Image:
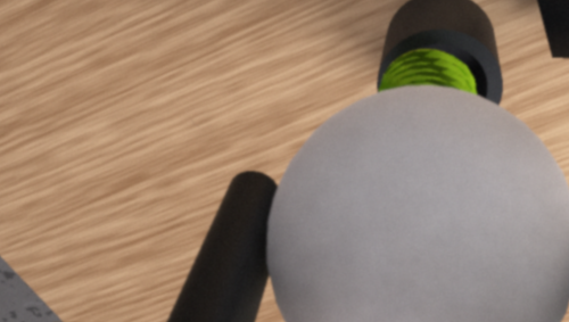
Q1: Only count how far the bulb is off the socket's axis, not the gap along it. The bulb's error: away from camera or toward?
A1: Toward the camera.
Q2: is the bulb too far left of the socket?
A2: yes
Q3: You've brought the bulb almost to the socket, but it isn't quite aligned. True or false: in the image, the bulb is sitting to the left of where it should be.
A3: True
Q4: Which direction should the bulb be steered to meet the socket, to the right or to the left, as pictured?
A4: It should be steered to the right.
